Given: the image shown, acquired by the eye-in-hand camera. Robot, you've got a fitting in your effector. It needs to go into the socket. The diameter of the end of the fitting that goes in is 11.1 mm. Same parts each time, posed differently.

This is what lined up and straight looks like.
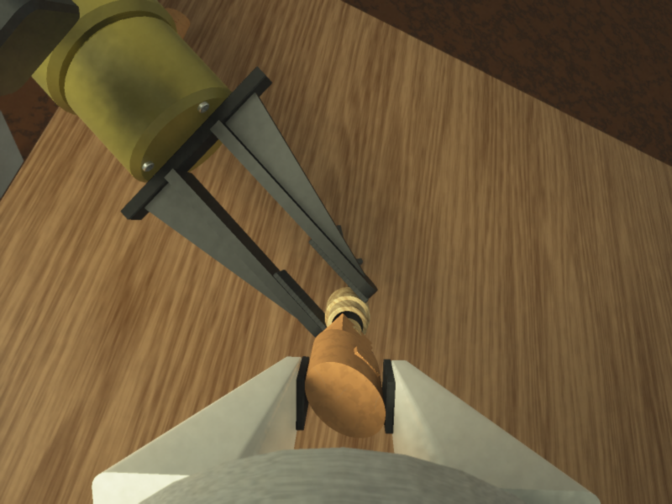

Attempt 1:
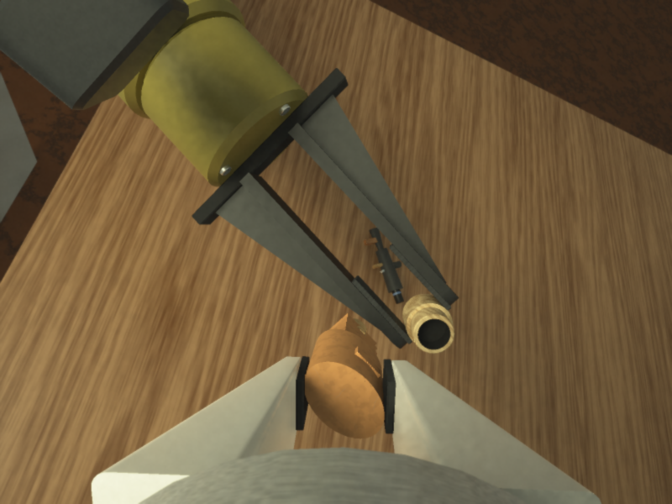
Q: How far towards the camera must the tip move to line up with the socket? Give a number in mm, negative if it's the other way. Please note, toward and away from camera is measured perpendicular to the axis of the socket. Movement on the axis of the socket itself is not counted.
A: -9.9
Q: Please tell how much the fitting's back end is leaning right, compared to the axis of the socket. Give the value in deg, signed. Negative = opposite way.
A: -3
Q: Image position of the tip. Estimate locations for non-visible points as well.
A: (352, 329)
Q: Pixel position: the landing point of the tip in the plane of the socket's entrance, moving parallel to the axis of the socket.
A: (352, 329)
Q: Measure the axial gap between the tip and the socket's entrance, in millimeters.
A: 0.3 mm

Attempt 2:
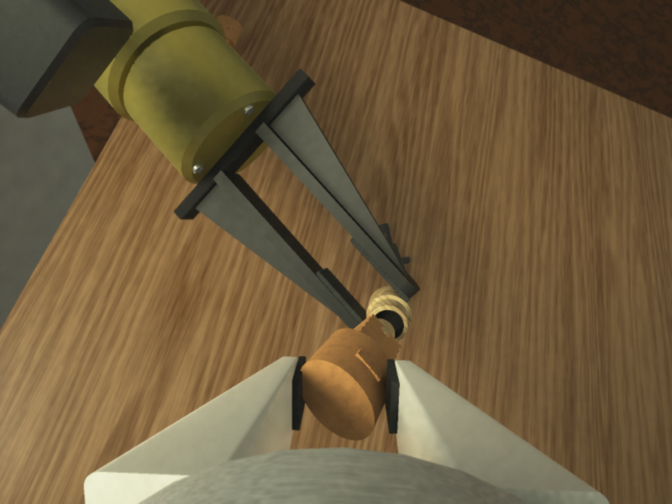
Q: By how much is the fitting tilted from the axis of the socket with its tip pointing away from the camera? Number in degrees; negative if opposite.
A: -2
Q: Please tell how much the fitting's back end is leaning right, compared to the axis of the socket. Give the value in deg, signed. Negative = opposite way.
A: -11
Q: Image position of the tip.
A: (382, 330)
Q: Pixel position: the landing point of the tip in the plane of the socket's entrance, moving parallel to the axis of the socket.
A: (382, 324)
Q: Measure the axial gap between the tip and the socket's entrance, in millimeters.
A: 6.3 mm
